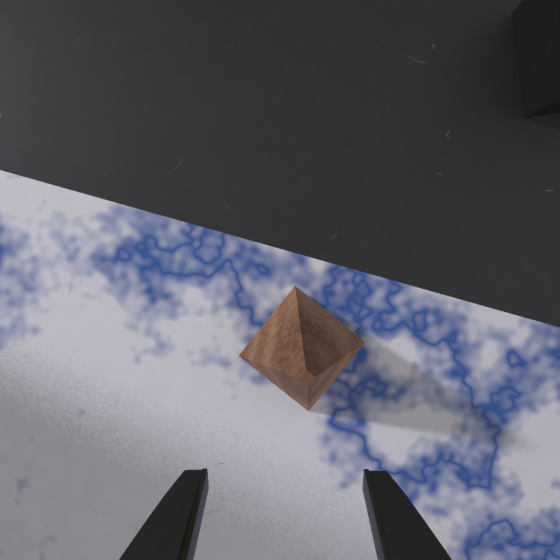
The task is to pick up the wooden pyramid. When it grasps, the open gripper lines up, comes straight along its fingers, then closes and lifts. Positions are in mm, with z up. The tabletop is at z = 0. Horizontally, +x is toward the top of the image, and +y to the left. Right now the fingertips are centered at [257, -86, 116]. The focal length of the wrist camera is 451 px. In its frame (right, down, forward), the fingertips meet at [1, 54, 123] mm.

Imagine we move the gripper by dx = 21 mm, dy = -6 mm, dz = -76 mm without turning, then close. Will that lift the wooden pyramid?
No

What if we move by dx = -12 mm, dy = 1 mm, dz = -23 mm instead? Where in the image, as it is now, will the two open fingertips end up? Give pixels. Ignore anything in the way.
[217, 479] and [346, 479]

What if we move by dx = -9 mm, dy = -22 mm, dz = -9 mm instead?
[288, 491] and [432, 492]
